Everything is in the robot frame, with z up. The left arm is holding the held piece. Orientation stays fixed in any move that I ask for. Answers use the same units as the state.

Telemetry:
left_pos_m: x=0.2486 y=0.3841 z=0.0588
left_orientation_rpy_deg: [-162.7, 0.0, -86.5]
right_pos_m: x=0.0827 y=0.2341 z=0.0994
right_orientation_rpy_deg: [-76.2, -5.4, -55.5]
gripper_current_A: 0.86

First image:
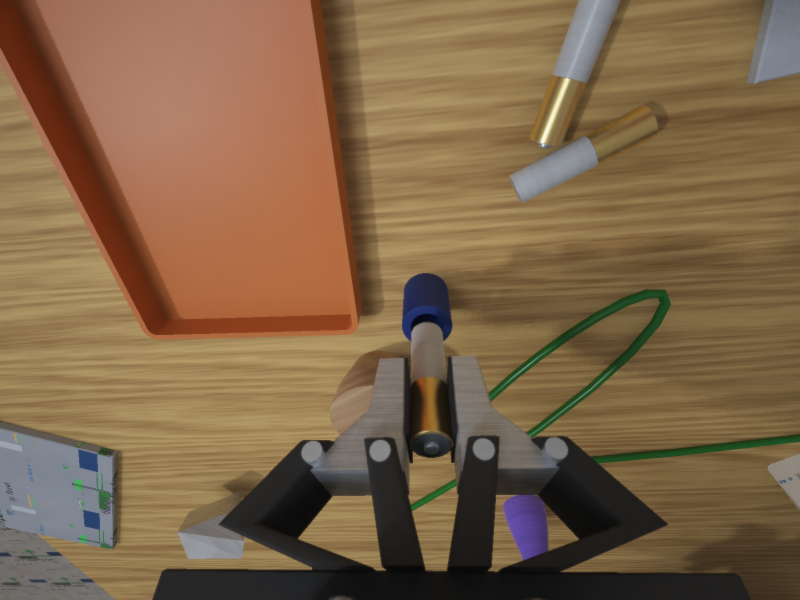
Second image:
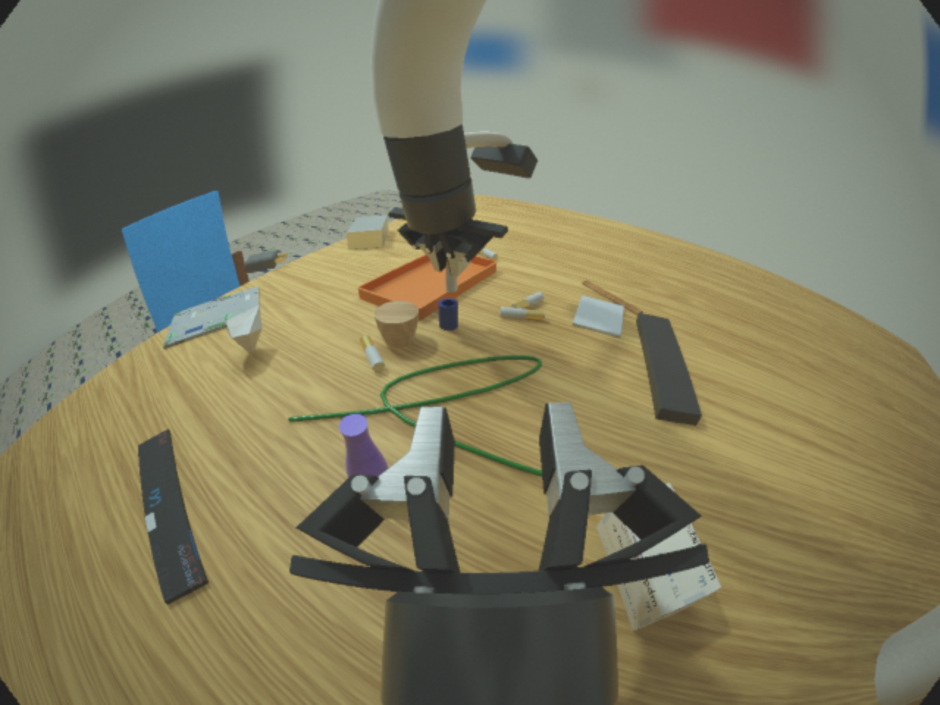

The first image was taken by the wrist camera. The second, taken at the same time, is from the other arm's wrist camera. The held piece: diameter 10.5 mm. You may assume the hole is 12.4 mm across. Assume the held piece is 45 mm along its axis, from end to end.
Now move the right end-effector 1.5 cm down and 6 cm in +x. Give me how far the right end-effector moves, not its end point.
x=0.0600 y=0.0000 z=-0.0150
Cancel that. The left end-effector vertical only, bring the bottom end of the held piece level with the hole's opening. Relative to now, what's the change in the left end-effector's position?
x=0.0000 y=0.0000 z=-0.0110
